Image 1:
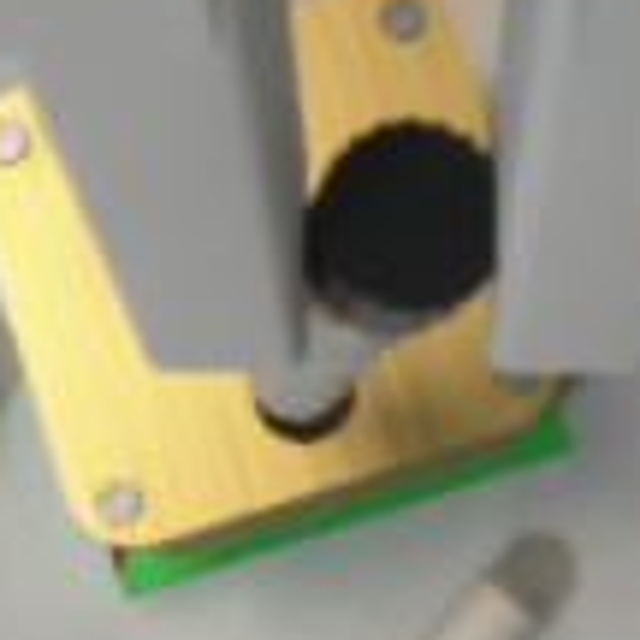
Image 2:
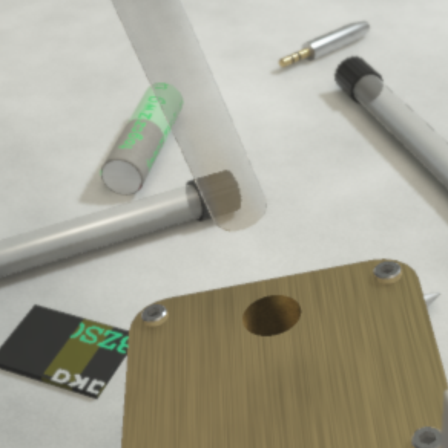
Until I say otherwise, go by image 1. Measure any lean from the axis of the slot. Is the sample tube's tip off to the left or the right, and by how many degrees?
The left, 7.2°
